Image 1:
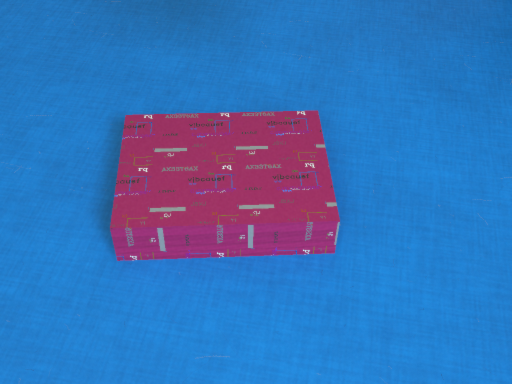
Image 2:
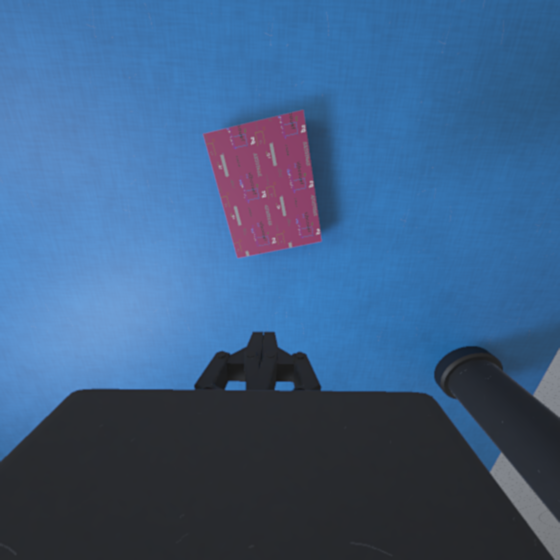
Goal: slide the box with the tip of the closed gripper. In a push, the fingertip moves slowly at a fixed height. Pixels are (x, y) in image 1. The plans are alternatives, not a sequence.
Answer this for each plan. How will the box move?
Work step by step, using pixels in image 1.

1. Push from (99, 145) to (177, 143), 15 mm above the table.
Center of mass: (224, 180)
Looking along the push, its line passes 36 mm left of the center of mass.
Pushing on the left turns it clockwise.
Answer: It slides, and turns clockwise by about 15° (seen from above).

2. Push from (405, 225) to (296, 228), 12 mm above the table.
Center of mass: (224, 180)
Looking along the push, its line passes 40 mm left of the center of mass.
Pushing on the left turns it clockwise.
Answer: It slides, and turns clockwise by about 15° (seen from above).

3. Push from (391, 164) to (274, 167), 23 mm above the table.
Center of mass: (224, 180)
Looking along the push, its line passes 1 mm right of the center of mass.
That leaves almost no lever to turn it.
Answer: It slides along with almost no turn.

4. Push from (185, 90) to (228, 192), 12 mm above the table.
Center of mass: (224, 180)
The line of the push goes through the center of mass.
That leaves almost no lever to turn it.
Answer: It slides along with almost no turn.
